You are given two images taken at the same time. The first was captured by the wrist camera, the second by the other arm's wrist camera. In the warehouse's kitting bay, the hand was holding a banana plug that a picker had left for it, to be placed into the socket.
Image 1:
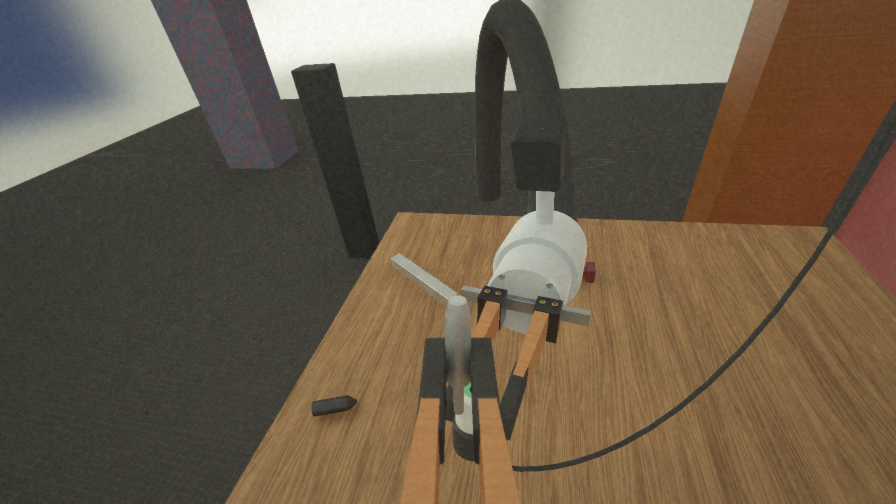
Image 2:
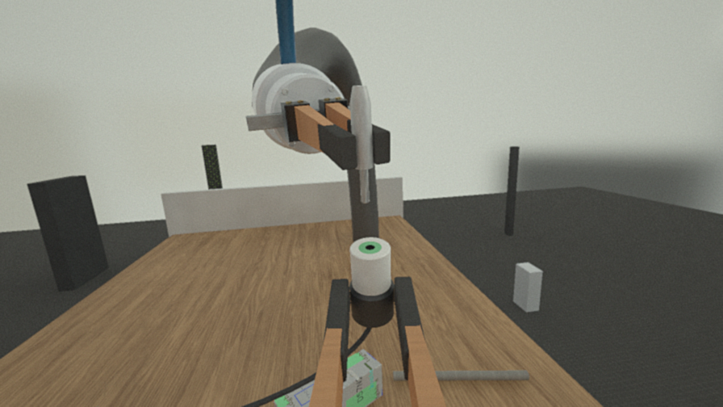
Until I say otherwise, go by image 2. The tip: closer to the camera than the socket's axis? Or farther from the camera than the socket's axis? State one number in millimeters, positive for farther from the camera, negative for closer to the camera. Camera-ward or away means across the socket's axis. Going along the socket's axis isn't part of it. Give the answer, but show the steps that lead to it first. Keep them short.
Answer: Image 2: tip at (365, 202), socket at (370, 247)
Image 1: tip at (458, 411), socket at (474, 389)
Let g be the gap along the axis, d the offset away from image 2's camera, and s the offset to the right in image 2
s ≈ -1.3 mm
In image 2 it looks 22.0 mm out along the axis: 0.85 g + 0.53 d = 22.0
In image 1 it looks -8.5 mm out along the axis: 0.69 g - 0.69 d + 0.22 s = -8.5
Solving: g = 11.4 mm, d = 23.3 mm
So: 23.3
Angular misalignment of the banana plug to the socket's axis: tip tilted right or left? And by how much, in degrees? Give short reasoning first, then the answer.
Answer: Tip at (365, 202)
50 mm back along its center line: (359, 94)
If it were straight, that would be at (360, 94)
The difference has a component of 0.6 px left
At about 2.35 px/mm, that's 0.6 / 2.35 = 0.3 mm
Its back end leans asin(0.3 / 50) = 0° that way
So: 0°
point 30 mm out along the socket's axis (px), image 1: (474, 338)
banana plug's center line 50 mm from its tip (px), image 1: (457, 308)
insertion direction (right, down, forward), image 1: [0.02, 0.89, 0.45]
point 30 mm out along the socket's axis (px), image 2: (367, 183)
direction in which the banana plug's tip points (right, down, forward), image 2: [0.05, 0.92, 0.39]
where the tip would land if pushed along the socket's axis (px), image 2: (366, 222)
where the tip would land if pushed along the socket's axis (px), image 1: (459, 431)
